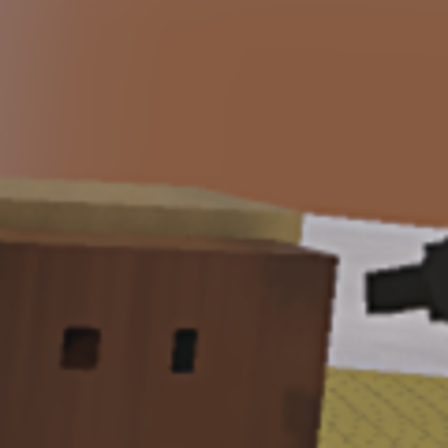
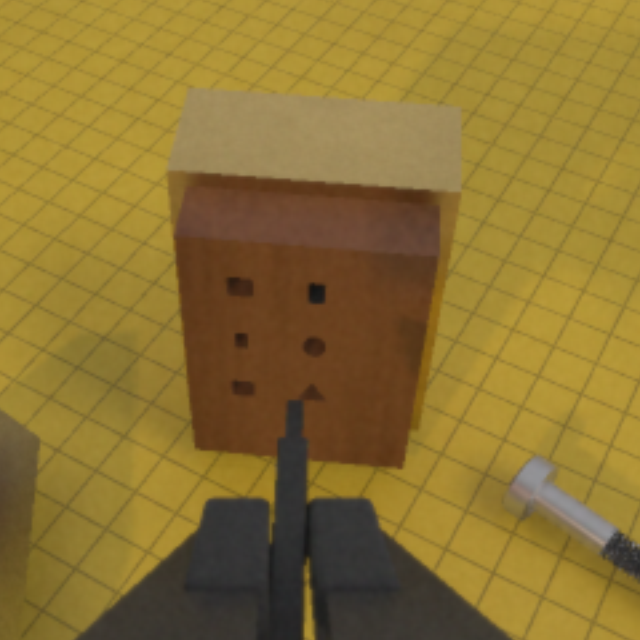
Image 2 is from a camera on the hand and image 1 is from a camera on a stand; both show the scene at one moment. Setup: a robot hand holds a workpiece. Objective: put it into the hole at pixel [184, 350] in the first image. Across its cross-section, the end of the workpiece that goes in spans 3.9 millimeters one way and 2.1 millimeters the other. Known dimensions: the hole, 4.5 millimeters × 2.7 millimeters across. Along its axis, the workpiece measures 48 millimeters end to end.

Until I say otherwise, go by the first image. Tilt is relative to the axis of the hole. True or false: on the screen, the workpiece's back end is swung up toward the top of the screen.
True

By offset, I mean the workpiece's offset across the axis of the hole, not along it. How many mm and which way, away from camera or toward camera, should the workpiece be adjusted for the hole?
2.6 mm away from the camera.

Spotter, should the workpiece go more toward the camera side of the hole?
No

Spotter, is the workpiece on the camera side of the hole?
Yes

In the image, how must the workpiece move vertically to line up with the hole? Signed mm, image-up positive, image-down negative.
-9.9 mm

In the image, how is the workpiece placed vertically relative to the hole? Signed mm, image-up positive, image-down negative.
+9.9 mm

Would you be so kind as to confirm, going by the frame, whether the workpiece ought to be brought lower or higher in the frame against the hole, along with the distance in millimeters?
Lower, 9.9 mm
